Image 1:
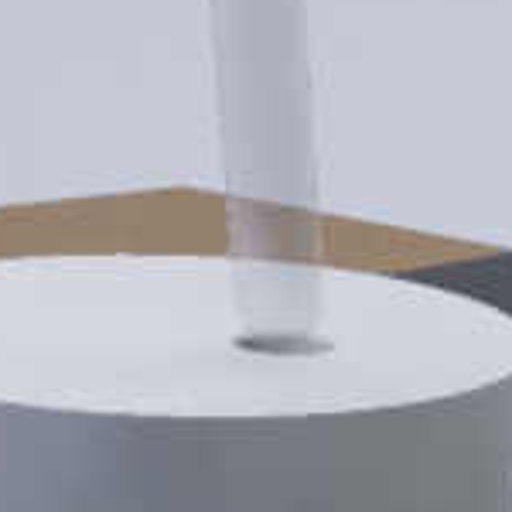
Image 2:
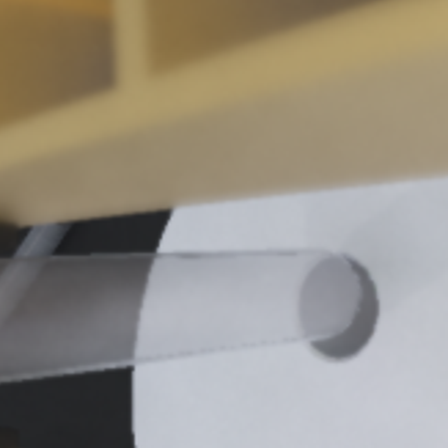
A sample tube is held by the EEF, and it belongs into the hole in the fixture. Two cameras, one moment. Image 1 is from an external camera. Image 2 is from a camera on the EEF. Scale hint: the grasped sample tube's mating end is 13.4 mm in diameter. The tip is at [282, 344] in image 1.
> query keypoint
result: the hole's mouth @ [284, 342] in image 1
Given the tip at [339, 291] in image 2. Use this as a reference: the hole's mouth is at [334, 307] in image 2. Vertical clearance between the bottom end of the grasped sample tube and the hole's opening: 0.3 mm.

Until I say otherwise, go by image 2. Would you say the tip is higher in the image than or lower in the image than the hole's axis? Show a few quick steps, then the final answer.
Tip at [339, 291], hole at [334, 307]
Gap along the axis ≈ 0.3 mm
Pushed straight in, it lands at [340, 291]
Its miss has a component of 15.3 px up in the image
Scale that way ≈ 6.6 px/mm
Offset = 15.3 / 6.6 = 2.3 mm
=> higher

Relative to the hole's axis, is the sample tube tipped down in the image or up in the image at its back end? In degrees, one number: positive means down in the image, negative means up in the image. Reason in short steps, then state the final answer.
Tip at [339, 291]
50 mm back along its center line: [126, 309]
If it were straight, that would be at [101, 294]
The difference has a component of 15.5 px down in the image
At about 8.24 px/mm, that's 15.5 / 8.24 = 1.9 mm
Its back end leans asin(1.9 / 50) = 2° that way, so its tip points up in the image
=> 2

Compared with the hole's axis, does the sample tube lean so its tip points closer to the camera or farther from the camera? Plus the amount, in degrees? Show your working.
Tip at [339, 291]
50 mm back along its center line: [126, 309]
If it were straight, that would be at [101, 294]
The difference has a component of 23.4 px closer to the camera
At about 5.53 px/mm, that's 23.4 / 5.53 = 4.2 mm
Its back end leans asin(4.2 / 50) = 5° that way, so its tip points farther from the camera
=> 5 degrees farther
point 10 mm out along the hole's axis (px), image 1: [285, 277]
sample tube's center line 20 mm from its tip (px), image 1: [273, 210]
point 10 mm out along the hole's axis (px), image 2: [294, 308]
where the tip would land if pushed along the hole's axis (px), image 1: [282, 346]
